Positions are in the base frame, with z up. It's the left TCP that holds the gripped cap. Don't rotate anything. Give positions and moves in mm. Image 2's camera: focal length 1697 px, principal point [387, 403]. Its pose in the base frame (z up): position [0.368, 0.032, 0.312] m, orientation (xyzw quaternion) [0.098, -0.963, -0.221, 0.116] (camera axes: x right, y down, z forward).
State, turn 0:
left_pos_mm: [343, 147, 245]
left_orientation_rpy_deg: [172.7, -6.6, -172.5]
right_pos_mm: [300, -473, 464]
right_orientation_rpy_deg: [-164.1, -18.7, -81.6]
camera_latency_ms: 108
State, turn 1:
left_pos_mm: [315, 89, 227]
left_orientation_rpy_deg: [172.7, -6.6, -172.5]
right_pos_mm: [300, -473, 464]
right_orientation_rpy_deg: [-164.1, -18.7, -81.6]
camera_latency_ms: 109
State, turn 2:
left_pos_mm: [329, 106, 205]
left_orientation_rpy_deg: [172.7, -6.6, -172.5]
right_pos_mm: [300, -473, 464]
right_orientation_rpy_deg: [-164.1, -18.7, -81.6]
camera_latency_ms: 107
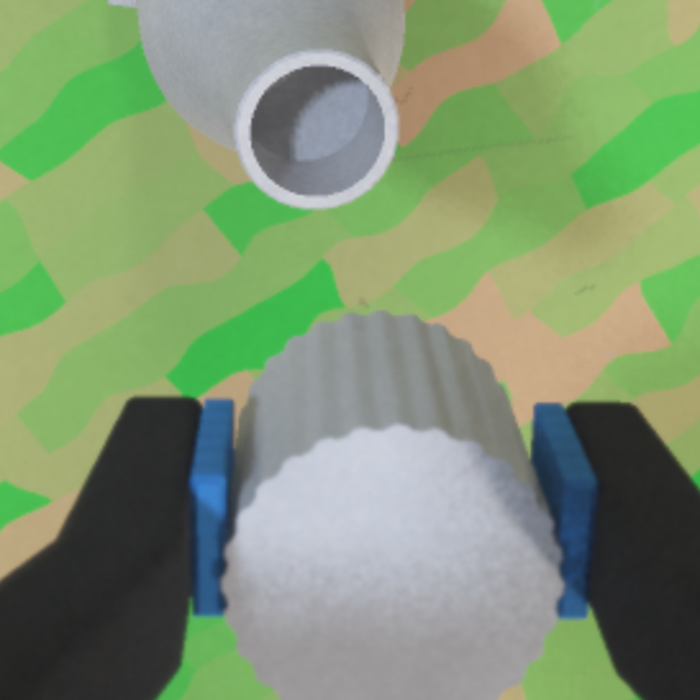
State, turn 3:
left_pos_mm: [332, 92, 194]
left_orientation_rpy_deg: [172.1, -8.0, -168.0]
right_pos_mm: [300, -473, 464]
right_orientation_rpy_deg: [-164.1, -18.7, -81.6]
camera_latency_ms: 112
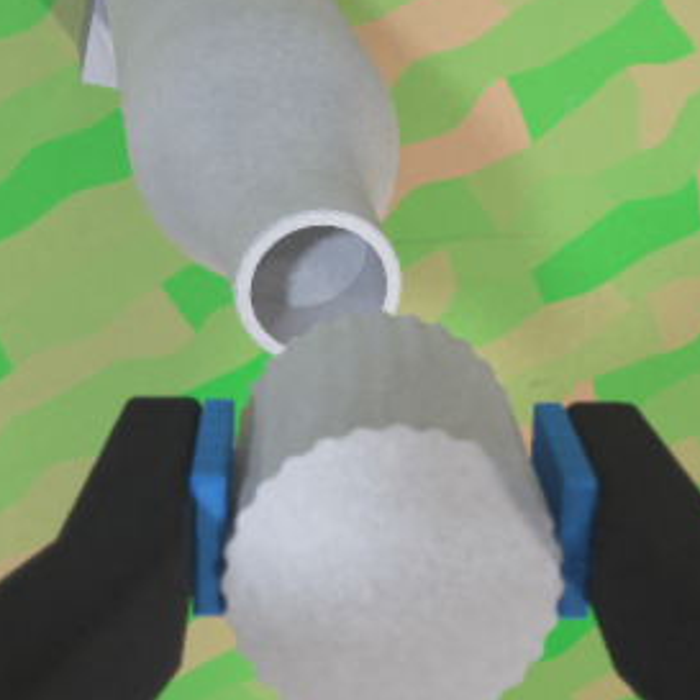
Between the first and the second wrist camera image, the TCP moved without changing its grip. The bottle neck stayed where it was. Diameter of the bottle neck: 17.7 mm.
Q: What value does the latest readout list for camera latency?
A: 112 ms

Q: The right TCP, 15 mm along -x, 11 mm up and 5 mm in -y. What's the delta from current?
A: [-15, -5, 11]
